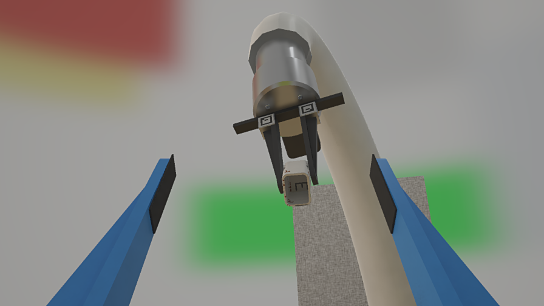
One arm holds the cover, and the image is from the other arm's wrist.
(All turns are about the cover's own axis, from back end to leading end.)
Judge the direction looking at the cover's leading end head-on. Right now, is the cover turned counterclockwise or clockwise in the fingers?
clockwise

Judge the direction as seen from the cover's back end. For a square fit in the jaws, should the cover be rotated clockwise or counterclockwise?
clockwise
